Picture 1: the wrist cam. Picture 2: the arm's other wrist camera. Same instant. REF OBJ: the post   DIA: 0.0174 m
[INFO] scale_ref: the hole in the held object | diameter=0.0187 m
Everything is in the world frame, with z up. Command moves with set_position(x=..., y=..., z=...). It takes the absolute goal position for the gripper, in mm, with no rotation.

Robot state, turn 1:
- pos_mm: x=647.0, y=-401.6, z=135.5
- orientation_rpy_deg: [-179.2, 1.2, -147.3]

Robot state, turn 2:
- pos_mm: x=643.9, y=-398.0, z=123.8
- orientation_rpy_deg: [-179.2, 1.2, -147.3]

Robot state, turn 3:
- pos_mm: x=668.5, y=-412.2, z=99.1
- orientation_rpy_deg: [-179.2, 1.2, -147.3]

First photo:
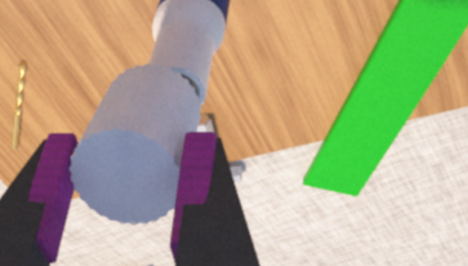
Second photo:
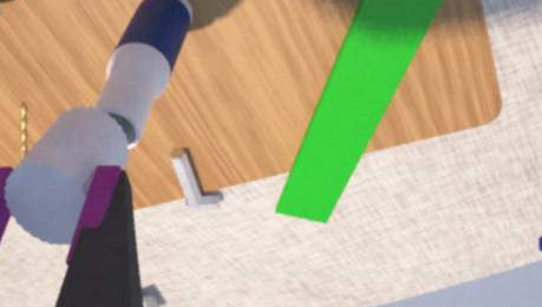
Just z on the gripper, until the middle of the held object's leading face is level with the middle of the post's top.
set_position(x=668.5, y=-412.2, z=88.7)
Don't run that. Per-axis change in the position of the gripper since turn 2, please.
x=24.6, y=-14.2, z=-24.7
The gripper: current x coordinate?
668.5
